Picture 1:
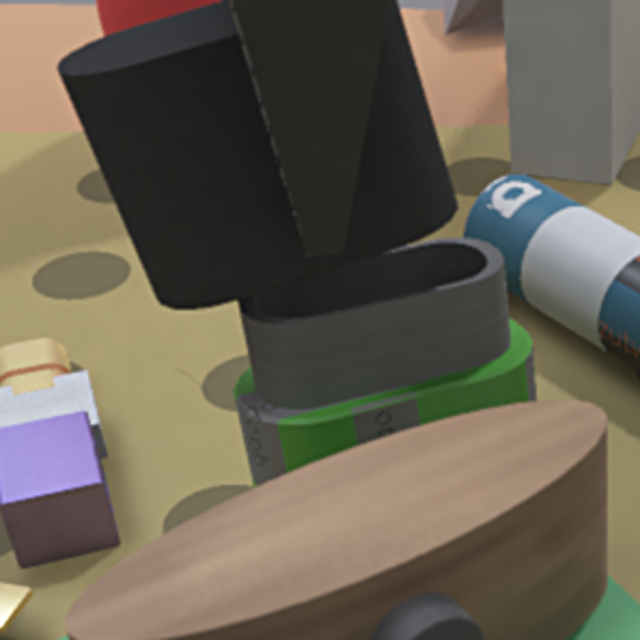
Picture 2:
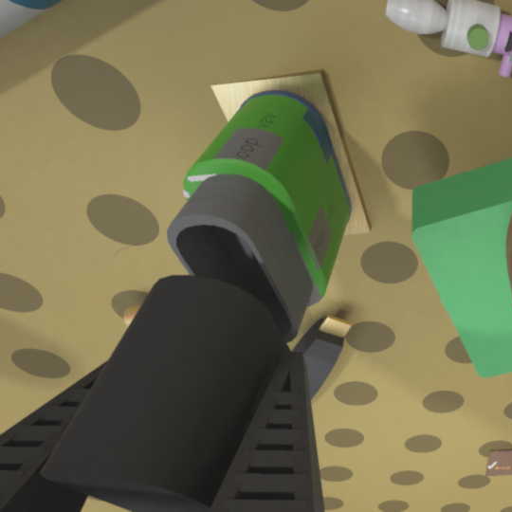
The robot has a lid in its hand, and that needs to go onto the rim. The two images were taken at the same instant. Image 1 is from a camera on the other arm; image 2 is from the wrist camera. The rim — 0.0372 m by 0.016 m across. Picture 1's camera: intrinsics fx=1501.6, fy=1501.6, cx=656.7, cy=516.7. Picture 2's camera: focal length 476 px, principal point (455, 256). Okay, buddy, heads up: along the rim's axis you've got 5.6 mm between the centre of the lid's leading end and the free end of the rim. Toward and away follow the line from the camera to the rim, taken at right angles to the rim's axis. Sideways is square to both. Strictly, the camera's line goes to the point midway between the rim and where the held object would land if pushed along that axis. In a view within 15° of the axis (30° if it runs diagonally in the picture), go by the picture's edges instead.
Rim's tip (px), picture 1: (373, 278)
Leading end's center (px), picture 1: (309, 248)
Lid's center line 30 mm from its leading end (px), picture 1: (229, 29)
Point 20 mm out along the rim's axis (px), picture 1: (352, 139)
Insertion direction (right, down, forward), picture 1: [0.03, 0.82, 0.57]
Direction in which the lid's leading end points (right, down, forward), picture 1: [0.20, 0.81, 0.55]
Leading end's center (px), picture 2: (236, 335)
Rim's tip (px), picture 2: (238, 288)
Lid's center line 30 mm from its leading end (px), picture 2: (165, 497)
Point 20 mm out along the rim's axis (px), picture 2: (195, 374)
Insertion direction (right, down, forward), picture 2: [0.03, -0.67, 0.74]
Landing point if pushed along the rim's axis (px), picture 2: (246, 314)
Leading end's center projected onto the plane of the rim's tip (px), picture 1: (315, 286)

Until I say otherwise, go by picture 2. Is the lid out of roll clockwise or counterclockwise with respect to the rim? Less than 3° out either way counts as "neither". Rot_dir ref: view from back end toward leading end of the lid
Clockwise

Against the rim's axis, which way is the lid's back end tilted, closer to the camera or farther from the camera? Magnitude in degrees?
Farther, 10°

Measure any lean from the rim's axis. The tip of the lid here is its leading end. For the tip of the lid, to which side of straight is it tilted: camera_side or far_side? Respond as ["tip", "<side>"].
["tip", "camera_side"]

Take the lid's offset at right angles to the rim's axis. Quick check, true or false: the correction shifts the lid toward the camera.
True

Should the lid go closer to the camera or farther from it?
Closer

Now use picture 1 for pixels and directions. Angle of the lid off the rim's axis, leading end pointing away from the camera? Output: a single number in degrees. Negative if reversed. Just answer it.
-3
